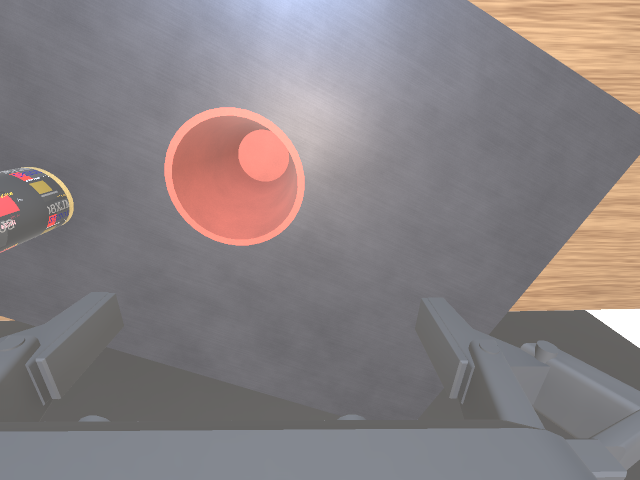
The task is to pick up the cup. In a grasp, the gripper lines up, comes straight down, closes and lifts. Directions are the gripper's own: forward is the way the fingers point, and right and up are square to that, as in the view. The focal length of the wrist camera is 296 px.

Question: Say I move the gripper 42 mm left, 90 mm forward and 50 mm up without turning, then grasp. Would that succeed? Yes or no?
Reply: No

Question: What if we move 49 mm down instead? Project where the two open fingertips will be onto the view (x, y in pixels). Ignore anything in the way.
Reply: [148, 414] and [396, 413]

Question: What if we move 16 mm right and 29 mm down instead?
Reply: [182, 376] and [444, 377]

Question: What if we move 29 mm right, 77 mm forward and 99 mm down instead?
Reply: [258, 361] and [397, 362]

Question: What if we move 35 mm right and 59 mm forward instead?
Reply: [258, 241] and [445, 245]
